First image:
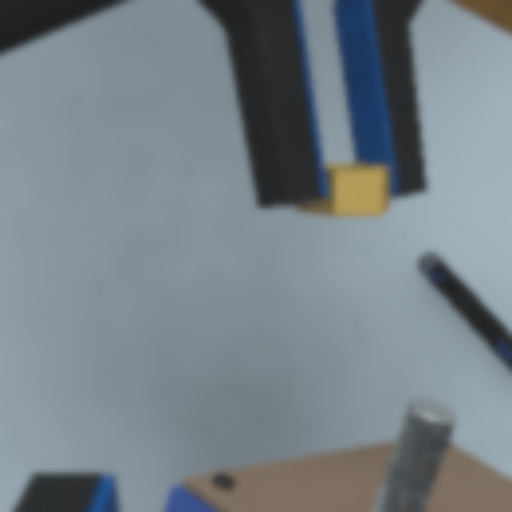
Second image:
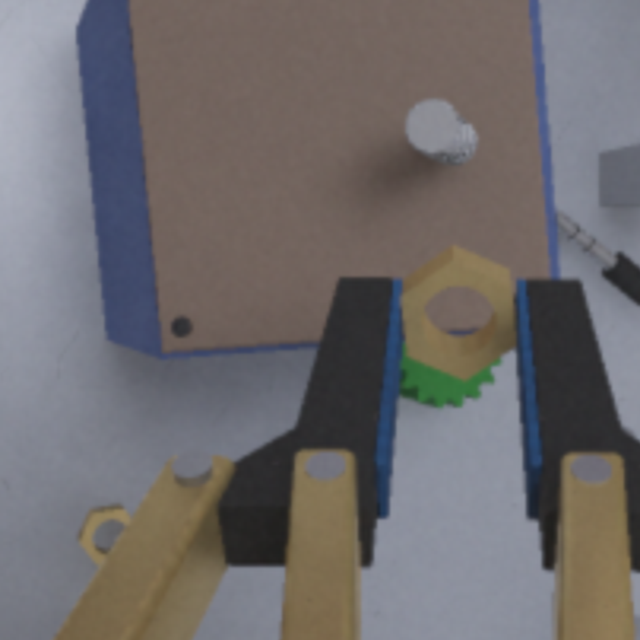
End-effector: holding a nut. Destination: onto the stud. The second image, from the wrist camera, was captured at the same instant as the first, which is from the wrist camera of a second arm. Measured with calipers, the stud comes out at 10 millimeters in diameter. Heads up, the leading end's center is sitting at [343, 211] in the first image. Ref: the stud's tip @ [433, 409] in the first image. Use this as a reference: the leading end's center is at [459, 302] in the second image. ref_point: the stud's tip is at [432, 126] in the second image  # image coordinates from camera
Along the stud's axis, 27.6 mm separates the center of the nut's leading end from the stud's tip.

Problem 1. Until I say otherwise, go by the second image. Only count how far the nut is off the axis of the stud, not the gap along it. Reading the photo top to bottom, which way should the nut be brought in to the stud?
Toward the top

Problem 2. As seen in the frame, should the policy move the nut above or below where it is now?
Above

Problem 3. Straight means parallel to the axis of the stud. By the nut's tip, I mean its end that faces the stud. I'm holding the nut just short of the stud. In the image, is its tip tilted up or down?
Up

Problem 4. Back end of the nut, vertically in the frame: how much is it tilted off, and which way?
16°, down

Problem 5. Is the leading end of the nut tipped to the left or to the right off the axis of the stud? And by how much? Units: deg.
6° left

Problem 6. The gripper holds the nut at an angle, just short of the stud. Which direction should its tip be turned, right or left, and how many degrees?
Right, 6 degrees
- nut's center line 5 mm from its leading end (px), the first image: [344, 185]
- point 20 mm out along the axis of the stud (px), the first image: [468, 311]
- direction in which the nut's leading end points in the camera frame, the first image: [-0.04, 0.95, 0.31]
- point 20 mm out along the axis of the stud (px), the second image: [414, 113]
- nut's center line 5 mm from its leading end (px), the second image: [459, 313]
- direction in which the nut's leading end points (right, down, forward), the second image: [0.04, -0.33, 0.94]
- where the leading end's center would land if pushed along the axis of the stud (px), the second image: [476, 293]
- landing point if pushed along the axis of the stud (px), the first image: [301, 343]

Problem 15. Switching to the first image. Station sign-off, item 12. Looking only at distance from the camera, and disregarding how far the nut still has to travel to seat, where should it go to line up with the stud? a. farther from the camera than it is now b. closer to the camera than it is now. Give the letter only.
b

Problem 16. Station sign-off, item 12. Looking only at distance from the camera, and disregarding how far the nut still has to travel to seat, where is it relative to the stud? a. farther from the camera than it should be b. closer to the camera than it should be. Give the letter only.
a

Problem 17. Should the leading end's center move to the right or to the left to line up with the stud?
right
